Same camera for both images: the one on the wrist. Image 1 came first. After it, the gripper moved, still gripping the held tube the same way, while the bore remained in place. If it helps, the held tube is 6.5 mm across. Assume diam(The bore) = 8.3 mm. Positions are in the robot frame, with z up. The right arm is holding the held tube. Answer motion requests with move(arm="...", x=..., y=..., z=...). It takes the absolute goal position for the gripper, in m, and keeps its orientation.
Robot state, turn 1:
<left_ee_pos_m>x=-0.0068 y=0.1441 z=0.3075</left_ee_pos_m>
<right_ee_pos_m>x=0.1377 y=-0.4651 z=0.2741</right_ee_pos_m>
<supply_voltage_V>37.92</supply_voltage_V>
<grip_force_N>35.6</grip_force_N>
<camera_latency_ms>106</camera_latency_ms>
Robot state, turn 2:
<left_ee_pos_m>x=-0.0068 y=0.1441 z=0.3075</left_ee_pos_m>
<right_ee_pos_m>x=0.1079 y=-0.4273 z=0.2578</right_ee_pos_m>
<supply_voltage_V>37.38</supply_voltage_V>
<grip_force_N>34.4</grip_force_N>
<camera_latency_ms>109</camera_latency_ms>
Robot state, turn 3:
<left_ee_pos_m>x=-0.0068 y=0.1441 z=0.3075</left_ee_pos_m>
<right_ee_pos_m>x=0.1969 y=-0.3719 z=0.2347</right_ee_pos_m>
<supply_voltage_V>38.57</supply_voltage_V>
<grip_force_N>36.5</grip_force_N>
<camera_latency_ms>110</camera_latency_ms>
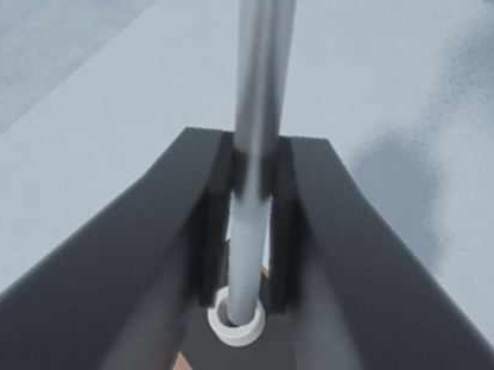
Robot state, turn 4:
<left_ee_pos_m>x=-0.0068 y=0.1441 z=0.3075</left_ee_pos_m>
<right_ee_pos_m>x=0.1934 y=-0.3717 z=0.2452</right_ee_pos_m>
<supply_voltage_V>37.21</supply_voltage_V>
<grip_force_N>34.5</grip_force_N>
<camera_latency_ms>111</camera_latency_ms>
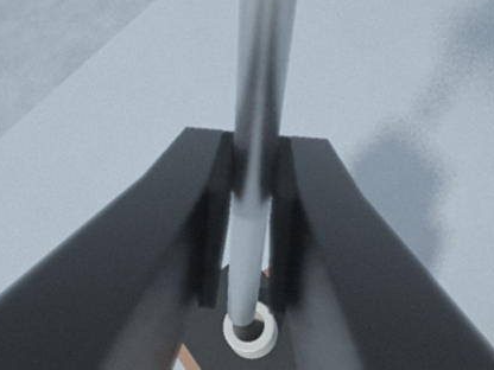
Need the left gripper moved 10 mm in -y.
move(arm="left", x=-0.0068, y=0.1341, z=0.3075)
